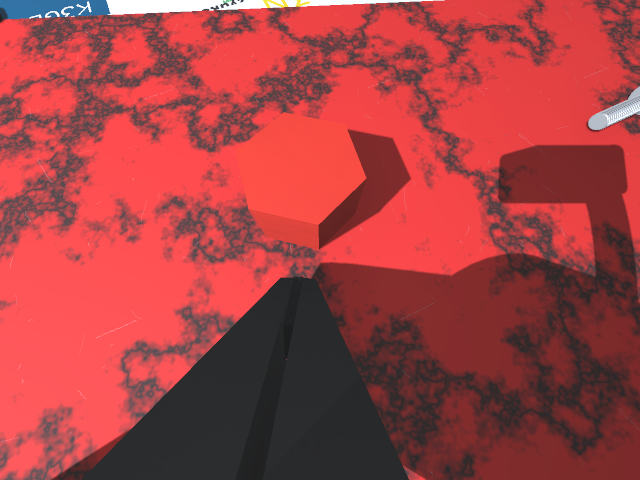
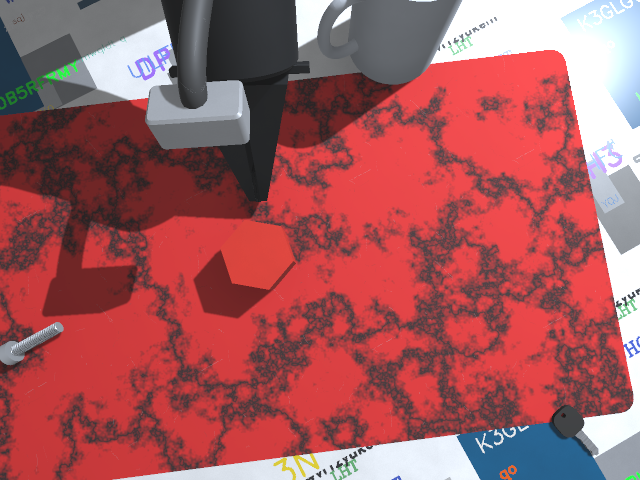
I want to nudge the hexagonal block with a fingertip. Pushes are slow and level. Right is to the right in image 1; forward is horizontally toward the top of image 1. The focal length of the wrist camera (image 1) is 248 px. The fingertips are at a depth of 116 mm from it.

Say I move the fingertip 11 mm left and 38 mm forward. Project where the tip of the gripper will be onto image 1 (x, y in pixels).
(278, 216)

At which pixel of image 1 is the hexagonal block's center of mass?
(302, 185)

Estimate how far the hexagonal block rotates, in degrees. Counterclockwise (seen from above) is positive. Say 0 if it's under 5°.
-10

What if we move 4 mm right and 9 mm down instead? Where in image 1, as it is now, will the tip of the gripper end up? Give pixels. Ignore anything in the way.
(307, 293)

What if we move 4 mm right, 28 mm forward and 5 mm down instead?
(309, 236)

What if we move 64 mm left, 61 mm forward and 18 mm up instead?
(164, 156)

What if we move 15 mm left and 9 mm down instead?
(270, 293)
